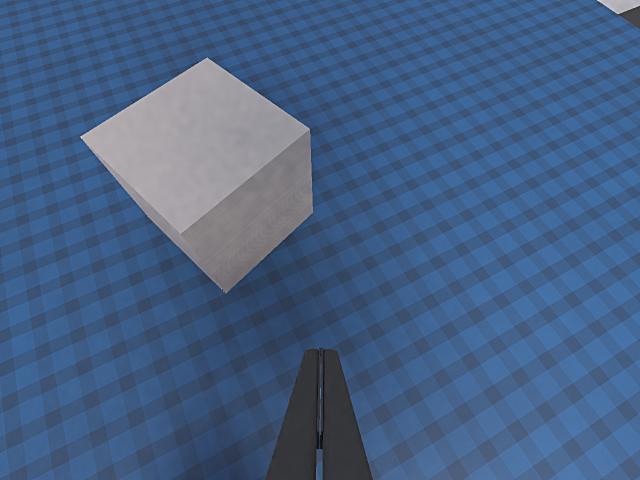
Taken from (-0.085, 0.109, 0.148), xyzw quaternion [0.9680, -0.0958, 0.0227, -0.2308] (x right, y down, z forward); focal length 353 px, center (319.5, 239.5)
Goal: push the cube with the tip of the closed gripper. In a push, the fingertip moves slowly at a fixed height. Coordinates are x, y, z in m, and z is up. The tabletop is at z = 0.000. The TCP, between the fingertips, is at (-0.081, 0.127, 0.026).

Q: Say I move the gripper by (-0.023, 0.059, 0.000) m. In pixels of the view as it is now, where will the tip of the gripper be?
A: (236, 216)

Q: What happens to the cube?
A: It slides along with almost no turn.

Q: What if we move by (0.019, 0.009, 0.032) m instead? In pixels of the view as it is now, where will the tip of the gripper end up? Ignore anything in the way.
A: (384, 287)

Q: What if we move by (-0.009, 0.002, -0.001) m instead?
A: (294, 355)

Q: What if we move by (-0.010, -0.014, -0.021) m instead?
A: (303, 409)
